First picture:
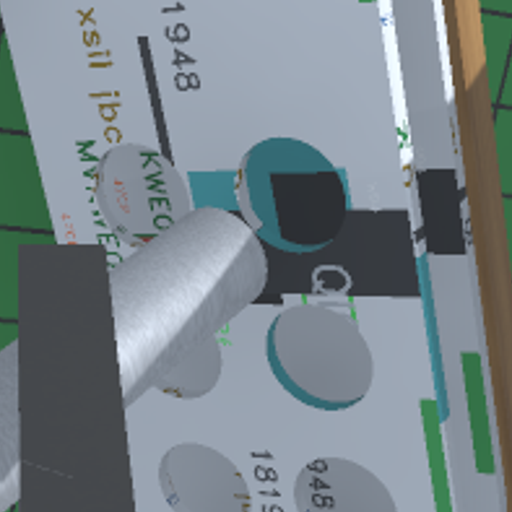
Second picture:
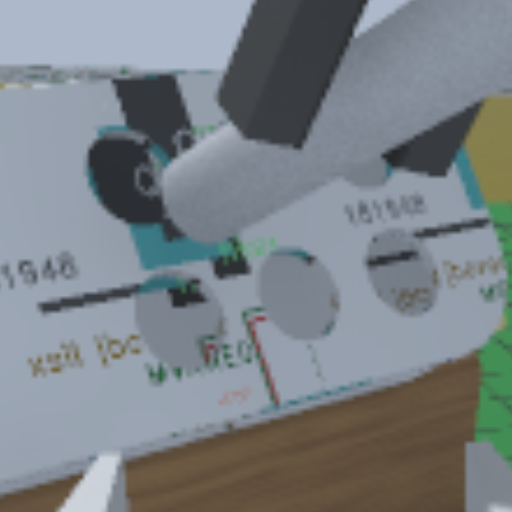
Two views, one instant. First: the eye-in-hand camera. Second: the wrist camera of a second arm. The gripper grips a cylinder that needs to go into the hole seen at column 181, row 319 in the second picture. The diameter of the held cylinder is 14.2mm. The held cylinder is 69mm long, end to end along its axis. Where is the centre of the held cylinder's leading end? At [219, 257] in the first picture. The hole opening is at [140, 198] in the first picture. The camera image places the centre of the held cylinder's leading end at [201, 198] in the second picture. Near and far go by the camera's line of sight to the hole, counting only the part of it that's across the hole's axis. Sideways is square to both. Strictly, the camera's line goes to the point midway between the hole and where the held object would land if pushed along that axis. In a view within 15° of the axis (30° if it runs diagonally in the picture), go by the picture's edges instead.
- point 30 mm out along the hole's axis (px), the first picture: [13, 285]
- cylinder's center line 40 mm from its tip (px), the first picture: [29, 407]
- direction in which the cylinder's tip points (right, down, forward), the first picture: [0.61, -0.48, 0.64]
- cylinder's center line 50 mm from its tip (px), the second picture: [429, 60]
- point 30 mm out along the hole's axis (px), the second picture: [289, 249]
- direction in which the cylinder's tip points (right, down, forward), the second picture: [-0.56, 0.20, 0.80]
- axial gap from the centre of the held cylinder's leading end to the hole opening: 7 mm
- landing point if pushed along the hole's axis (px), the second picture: [178, 217]
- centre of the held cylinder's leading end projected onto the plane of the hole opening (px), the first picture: [247, 235]
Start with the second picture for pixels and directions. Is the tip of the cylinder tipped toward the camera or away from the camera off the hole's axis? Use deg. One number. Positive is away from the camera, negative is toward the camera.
-1
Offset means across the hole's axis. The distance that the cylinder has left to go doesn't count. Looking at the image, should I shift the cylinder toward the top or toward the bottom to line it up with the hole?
Shift it toward the bottom of the image.
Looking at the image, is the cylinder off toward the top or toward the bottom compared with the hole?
It's off toward the top of the image.
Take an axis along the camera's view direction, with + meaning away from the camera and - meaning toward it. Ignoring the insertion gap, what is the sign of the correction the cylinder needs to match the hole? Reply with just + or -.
-
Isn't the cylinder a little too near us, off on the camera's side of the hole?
No
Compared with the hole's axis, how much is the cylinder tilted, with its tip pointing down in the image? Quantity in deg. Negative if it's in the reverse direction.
-4
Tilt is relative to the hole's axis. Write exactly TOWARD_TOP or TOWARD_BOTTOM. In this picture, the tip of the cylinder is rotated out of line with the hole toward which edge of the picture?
TOWARD_TOP
